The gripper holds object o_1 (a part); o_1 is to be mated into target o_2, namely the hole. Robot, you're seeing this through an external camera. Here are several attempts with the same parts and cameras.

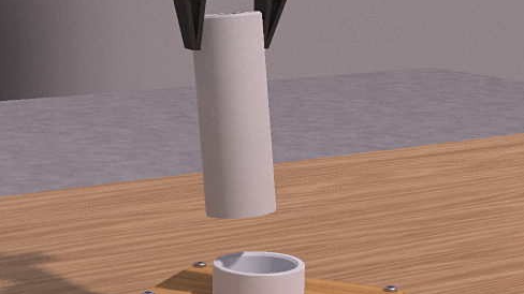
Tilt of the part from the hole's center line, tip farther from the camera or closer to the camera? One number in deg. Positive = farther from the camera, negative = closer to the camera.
-2.8
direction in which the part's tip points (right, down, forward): [0.08, 0.99, 0.13]

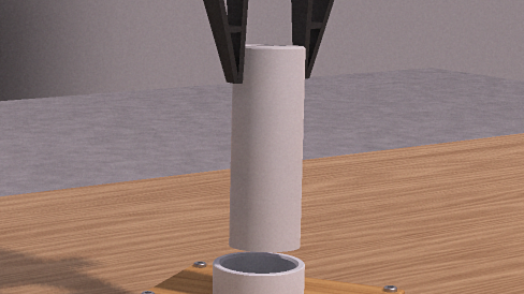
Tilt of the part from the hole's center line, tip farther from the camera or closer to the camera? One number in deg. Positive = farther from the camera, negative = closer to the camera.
-4.2
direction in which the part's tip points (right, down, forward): [-0.02, 0.99, 0.11]
